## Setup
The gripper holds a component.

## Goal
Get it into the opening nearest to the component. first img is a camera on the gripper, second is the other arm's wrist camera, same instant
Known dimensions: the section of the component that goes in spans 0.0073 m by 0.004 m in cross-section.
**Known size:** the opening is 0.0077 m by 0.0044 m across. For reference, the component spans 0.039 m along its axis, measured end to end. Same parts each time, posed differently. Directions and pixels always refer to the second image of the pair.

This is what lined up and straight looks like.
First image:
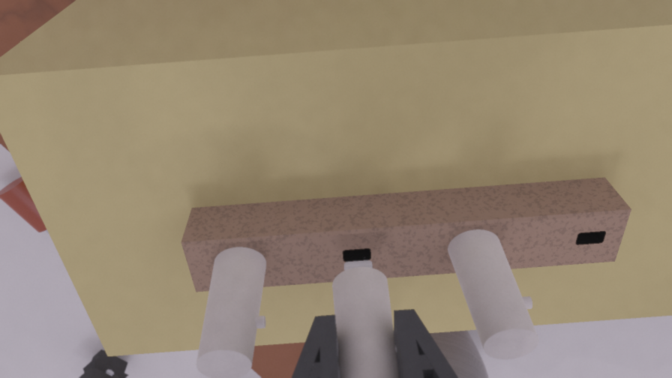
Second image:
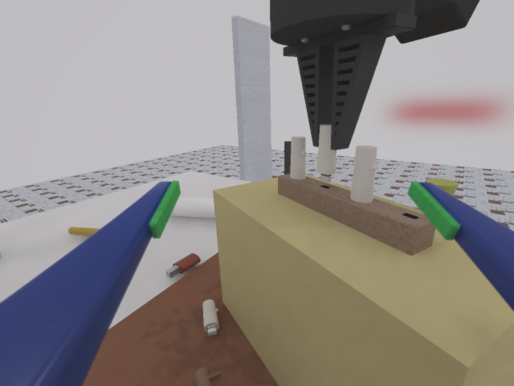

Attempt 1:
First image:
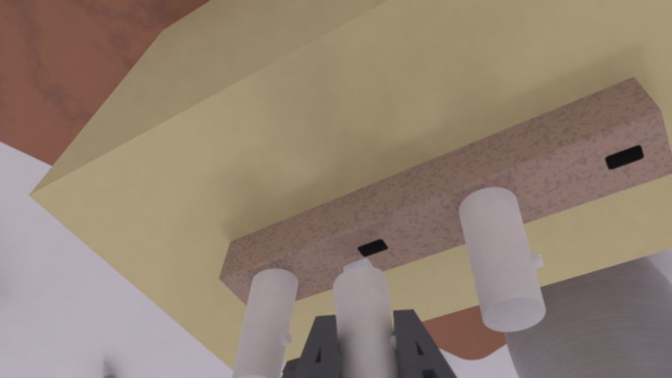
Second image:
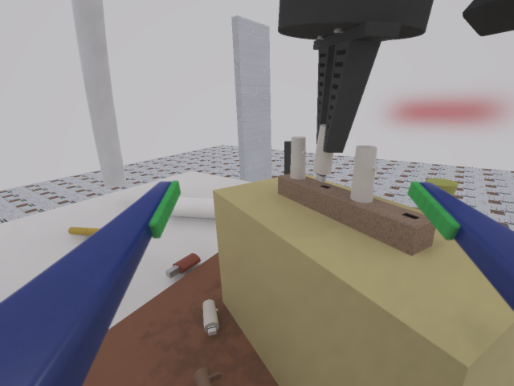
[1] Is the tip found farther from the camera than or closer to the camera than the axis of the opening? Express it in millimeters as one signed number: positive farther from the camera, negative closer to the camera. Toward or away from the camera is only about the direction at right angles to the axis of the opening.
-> 2.9
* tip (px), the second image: (320, 180)
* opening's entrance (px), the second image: (325, 186)
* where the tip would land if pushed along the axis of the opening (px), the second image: (320, 185)
